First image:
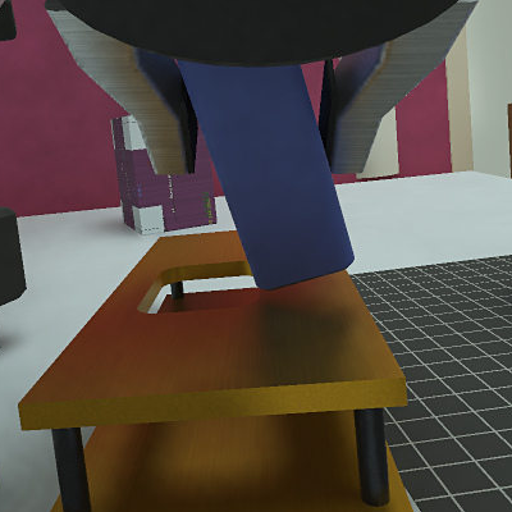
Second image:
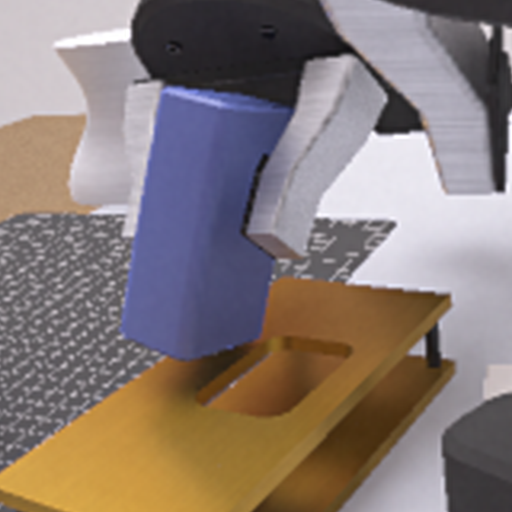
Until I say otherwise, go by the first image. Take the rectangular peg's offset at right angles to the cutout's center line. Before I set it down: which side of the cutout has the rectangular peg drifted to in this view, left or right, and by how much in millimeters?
Right, 27 millimeters
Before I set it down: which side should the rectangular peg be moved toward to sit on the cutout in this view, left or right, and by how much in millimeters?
Left, 27 millimeters
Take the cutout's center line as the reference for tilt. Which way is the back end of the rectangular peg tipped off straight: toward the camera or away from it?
The back end is tipped toward the camera.
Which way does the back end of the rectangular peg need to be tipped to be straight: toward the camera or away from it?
The back end needs to be tipped away from the camera.
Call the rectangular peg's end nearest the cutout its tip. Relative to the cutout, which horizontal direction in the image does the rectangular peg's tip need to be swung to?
Left
